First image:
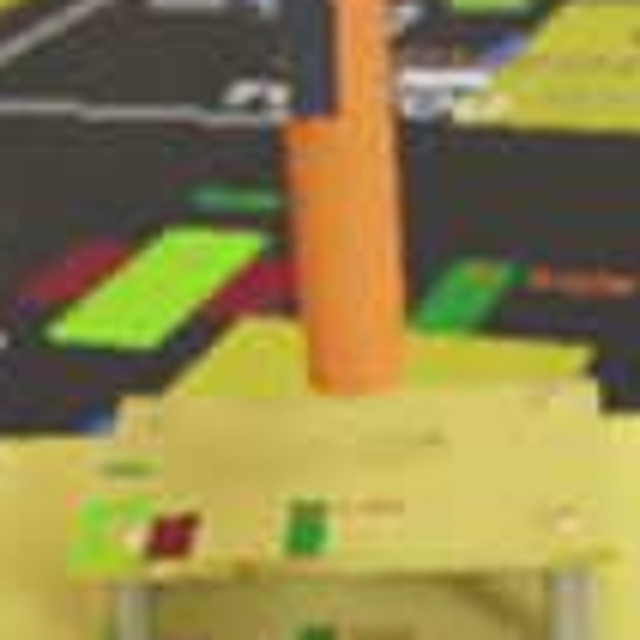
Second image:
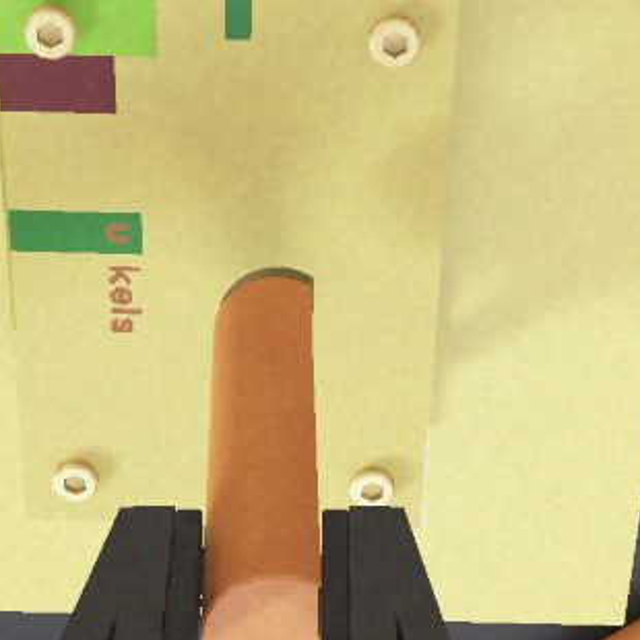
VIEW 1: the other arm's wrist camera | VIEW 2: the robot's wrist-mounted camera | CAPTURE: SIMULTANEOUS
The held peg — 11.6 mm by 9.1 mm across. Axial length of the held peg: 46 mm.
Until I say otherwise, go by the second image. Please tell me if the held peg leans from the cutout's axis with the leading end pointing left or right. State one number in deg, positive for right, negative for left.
-1
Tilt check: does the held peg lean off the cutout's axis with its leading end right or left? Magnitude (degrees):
1° left
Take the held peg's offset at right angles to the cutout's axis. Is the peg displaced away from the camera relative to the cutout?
No
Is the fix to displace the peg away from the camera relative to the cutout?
Yes
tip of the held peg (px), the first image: x=356, y=379
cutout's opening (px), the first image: x=393, y=445
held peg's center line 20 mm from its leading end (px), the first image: x=345, y=215
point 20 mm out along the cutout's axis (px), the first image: x=383, y=287
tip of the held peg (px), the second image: x=275, y=331
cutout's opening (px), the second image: x=278, y=320
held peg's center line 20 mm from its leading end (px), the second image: x=276, y=449
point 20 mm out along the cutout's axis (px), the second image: x=273, y=431
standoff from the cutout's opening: 8.8 mm
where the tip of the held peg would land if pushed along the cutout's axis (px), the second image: x=277, y=285
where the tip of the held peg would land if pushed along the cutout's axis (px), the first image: x=360, y=447
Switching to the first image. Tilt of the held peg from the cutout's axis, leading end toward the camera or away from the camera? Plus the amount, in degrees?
1° toward
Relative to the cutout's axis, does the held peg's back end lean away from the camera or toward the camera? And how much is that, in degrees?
1° away
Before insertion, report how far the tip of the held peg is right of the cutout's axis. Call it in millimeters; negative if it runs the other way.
-3.9
